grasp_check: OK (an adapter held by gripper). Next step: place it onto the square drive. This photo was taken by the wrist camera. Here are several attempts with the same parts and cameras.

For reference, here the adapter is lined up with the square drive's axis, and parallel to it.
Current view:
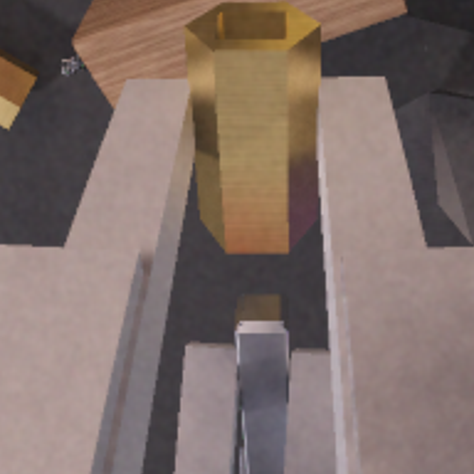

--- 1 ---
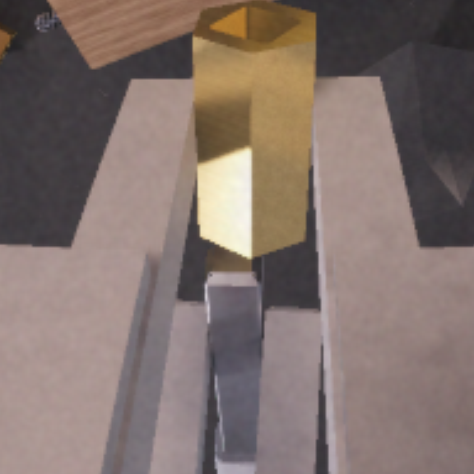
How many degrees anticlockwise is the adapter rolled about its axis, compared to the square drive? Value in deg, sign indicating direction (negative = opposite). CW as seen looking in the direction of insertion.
-32
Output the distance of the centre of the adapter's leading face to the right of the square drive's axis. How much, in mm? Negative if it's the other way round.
5.1
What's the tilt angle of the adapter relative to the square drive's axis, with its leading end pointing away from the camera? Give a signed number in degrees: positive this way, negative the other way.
0
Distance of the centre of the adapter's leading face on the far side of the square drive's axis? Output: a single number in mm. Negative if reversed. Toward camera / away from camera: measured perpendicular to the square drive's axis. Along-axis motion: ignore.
0.6
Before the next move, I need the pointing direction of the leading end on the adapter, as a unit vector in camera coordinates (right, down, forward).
[-0.02, 0.88, 0.47]
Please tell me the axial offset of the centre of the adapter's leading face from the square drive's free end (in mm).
10.6 mm

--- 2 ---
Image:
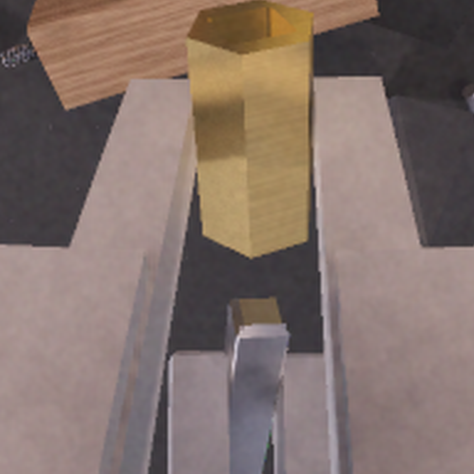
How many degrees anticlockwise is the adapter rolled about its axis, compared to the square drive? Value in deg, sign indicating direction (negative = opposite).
14
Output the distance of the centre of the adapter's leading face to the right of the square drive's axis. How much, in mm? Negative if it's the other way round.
-3.3
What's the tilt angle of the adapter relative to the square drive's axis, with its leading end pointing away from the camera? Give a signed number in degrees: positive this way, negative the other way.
2
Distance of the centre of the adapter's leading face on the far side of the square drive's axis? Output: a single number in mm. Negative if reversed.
4.3
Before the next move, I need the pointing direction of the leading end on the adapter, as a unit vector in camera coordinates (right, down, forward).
[0.01, 0.88, 0.48]
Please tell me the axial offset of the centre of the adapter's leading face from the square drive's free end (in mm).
23.3 mm

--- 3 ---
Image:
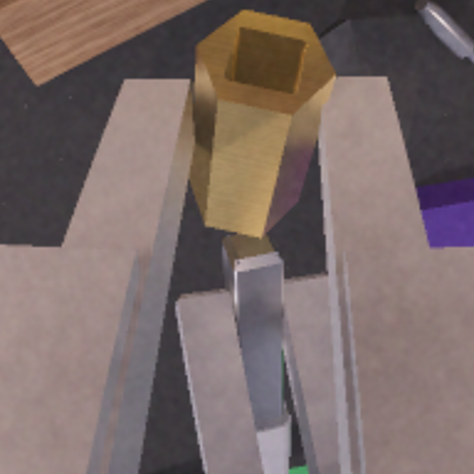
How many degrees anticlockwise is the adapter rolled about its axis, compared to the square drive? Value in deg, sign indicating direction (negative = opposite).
-26
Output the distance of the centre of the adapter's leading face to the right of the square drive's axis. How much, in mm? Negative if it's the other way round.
-1.8
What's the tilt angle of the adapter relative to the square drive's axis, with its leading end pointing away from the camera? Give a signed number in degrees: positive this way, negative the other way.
20
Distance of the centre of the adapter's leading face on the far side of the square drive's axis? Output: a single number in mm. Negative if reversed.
-0.3
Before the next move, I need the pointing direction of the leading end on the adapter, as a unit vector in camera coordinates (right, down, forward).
[-0.13, 0.62, 0.77]
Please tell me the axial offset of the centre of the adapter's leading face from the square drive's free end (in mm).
17.2 mm

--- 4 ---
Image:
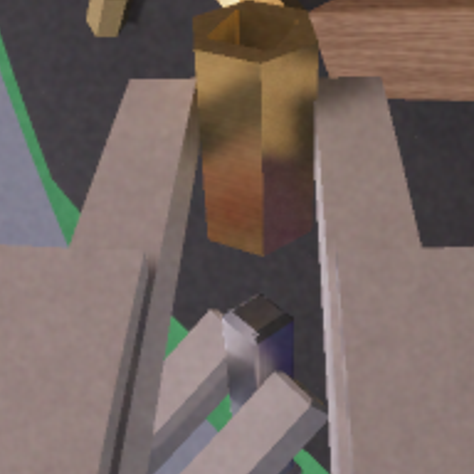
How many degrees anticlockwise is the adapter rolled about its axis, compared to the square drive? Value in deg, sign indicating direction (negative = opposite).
25
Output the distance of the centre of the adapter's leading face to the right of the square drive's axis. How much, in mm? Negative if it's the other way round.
0.8
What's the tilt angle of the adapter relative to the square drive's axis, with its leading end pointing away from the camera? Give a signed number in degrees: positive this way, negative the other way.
3
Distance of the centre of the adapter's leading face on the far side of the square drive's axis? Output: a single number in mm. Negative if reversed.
3.8
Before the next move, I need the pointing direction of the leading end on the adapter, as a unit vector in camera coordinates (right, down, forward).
[0.00, 0.85, 0.53]
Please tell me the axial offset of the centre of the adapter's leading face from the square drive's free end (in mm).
26.6 mm

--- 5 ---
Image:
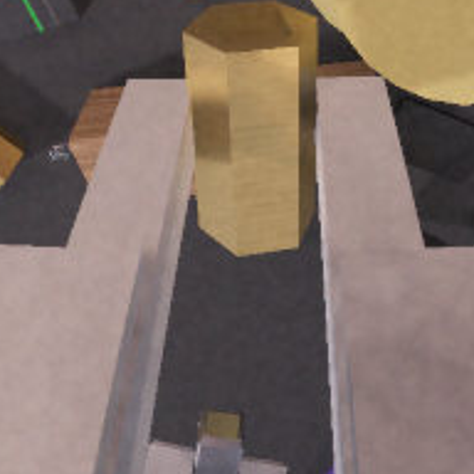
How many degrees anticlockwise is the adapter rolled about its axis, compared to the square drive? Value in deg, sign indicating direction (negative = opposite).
13
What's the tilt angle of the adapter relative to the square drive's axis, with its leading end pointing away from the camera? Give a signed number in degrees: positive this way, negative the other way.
1
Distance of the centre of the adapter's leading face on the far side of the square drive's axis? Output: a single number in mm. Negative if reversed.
5.1
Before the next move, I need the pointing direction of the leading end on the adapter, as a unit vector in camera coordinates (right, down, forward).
[0.01, 0.88, 0.48]
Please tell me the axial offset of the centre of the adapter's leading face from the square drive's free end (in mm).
70.1 mm

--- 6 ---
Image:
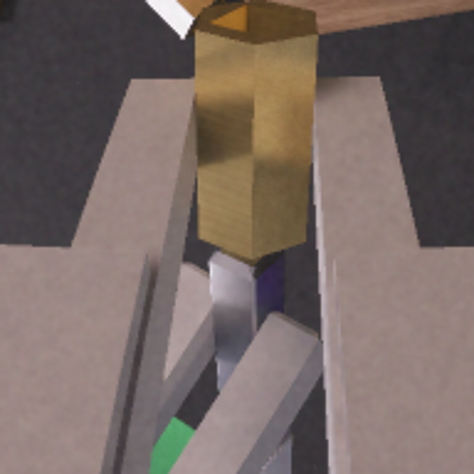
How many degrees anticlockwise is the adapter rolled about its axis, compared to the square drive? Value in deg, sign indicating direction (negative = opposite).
3
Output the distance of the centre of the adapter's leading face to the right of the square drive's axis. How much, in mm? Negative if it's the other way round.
1.5
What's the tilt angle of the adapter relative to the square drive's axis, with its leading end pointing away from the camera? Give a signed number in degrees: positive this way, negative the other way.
-3
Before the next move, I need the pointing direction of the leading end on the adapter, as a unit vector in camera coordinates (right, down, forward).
[-0.03, 0.91, 0.42]
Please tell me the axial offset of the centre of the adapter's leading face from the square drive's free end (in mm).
7.0 mm
